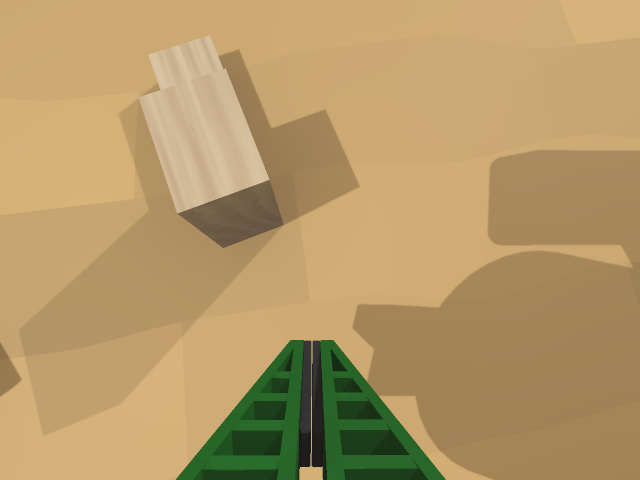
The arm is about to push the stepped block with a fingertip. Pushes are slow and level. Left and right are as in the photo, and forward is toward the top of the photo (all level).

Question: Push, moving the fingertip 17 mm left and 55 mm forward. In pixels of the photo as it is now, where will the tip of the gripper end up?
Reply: (259, 170)

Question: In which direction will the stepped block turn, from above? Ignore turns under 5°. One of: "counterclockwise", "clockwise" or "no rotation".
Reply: counterclockwise
